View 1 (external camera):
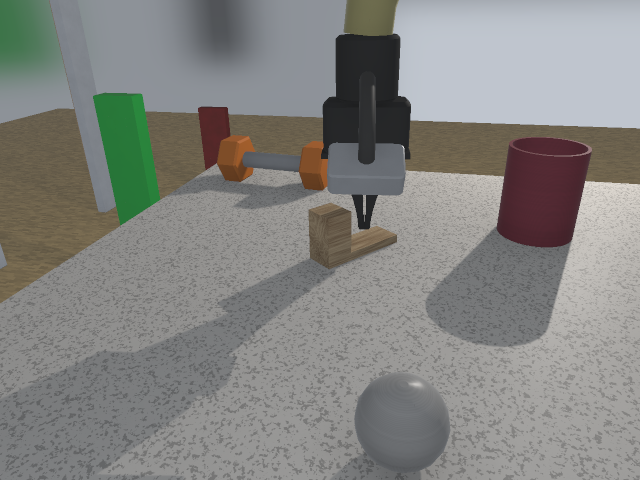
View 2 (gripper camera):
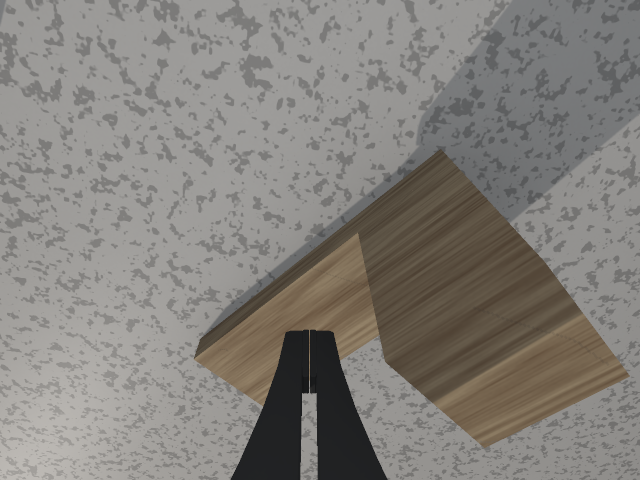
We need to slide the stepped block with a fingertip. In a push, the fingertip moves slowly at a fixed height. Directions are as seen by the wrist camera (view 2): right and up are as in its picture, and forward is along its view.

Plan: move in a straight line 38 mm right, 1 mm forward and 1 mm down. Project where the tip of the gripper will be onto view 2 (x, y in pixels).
(461, 339)

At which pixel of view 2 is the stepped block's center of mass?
(406, 293)

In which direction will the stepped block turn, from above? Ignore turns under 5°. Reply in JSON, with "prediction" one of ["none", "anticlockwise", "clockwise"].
{"prediction": "anticlockwise"}
